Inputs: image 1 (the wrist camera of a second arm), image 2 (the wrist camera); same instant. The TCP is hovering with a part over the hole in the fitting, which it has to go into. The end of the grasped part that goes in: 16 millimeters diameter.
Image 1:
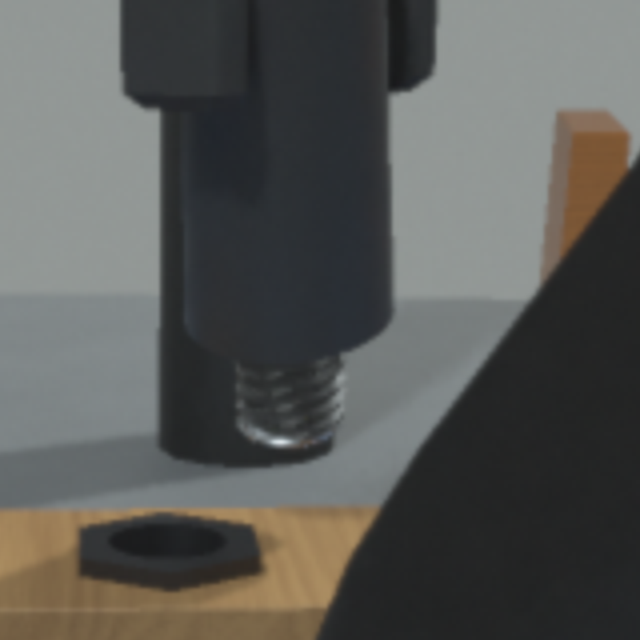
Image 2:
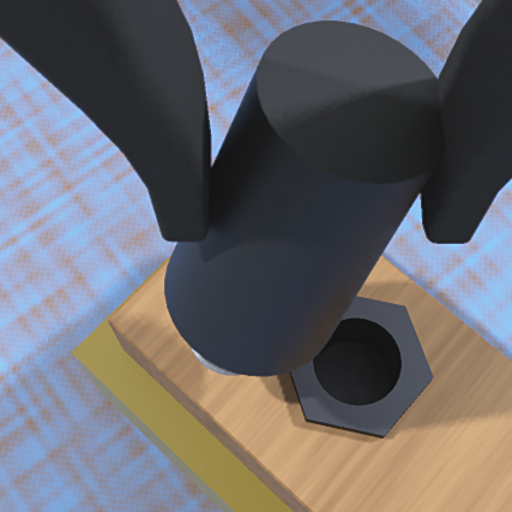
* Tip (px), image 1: [291, 421]
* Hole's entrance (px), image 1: [167, 540]
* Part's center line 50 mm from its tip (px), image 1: [283, 76]
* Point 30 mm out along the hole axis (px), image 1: [169, 325]
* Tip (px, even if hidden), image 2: [229, 336]
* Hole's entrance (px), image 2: [357, 360]
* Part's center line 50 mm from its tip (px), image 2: [310, 183]
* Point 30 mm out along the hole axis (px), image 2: [373, 314]
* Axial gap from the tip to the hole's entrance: 13 mm
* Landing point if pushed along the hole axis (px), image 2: [231, 355]
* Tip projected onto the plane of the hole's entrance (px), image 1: [287, 508]
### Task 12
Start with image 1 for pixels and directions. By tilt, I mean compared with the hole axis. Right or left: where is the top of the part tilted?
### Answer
left
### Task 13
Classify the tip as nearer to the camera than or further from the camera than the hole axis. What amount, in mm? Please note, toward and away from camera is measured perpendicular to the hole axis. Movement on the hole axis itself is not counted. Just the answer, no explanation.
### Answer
Further, 17 mm
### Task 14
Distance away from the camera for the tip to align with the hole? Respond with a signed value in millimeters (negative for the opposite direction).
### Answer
-17
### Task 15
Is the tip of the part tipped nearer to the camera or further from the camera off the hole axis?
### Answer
Further
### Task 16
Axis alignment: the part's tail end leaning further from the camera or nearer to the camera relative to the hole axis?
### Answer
Nearer
